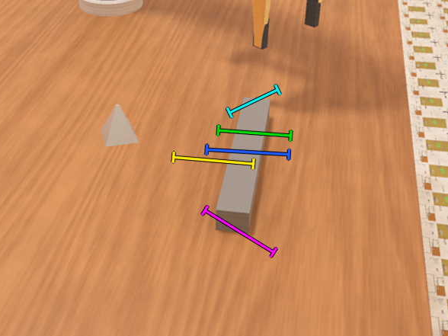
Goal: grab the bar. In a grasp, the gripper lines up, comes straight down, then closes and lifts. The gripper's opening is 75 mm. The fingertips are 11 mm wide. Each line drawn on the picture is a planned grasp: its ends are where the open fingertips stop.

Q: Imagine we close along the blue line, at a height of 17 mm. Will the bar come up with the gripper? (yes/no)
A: yes
